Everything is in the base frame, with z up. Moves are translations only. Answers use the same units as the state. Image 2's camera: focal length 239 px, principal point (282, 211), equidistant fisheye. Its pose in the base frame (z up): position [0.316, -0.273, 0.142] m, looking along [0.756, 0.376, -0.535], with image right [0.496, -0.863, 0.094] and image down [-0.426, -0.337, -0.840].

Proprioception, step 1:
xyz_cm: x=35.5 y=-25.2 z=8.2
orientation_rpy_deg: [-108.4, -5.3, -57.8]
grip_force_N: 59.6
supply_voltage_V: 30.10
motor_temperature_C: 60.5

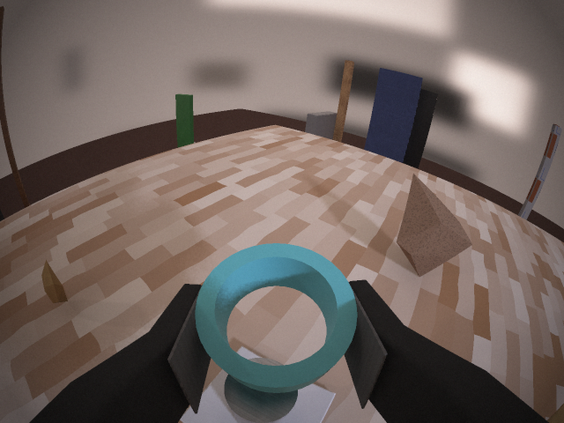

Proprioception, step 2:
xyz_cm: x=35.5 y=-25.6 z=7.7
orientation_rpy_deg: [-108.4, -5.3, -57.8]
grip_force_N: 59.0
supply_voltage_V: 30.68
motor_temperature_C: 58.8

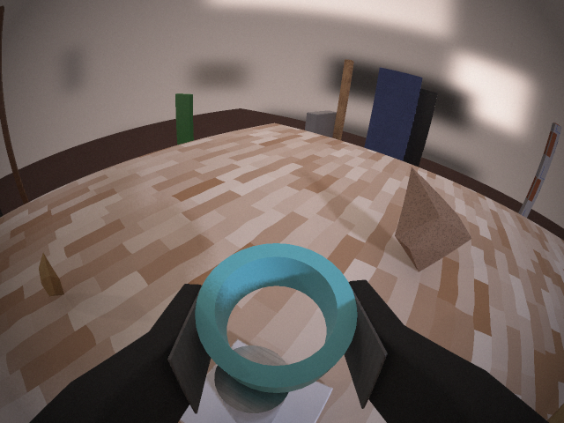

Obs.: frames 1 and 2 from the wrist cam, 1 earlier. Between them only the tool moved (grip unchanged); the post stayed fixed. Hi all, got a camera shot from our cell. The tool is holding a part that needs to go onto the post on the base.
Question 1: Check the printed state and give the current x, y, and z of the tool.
x=35.5 y=-25.6 z=7.7
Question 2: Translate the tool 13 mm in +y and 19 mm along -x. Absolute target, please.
x=33.6 y=-24.3 z=7.7
